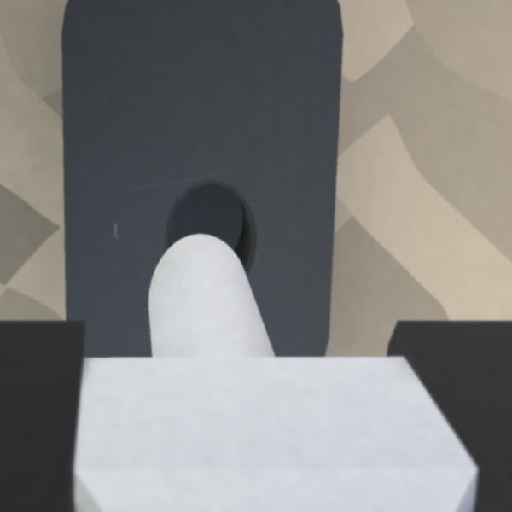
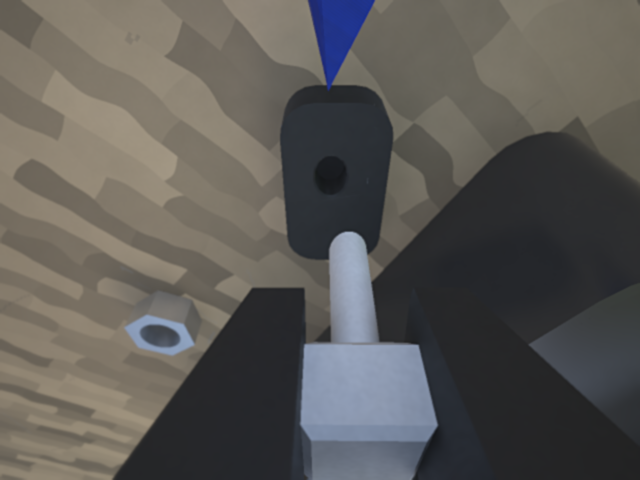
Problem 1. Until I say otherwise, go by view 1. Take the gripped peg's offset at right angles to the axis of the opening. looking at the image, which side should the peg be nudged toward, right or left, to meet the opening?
right
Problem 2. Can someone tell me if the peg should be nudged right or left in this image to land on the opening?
It should be nudged right.
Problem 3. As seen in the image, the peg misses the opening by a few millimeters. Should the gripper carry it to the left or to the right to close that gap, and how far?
To the right, 1.9 mm
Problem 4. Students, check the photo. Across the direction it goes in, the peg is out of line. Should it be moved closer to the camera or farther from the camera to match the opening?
Farther
